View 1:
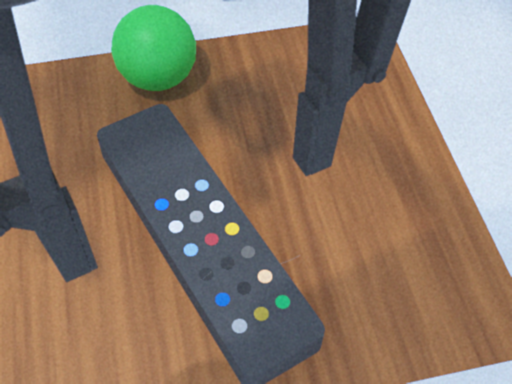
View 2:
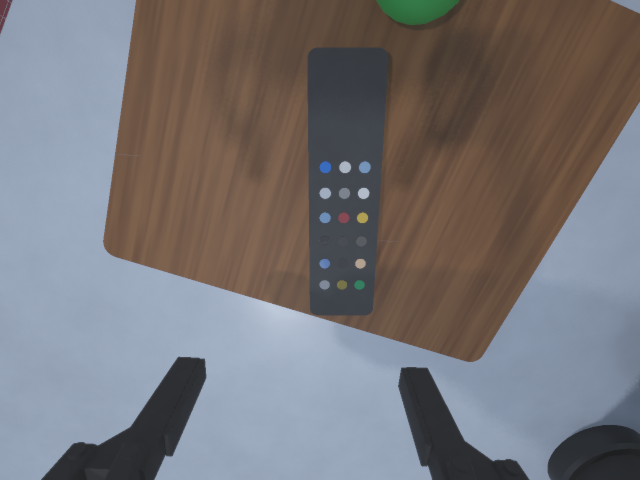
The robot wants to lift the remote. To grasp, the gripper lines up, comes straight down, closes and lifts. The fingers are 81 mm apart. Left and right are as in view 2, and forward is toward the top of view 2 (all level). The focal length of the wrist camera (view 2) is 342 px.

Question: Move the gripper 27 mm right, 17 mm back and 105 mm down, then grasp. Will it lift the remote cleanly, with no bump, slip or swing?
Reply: Yes.

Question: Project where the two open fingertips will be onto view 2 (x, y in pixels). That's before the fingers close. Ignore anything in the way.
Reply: (291, 286) and (402, 291)

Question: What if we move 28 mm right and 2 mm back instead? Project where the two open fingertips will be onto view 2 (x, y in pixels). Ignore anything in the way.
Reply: (274, 371) and (465, 379)

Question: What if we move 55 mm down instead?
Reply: (236, 300) and (378, 307)
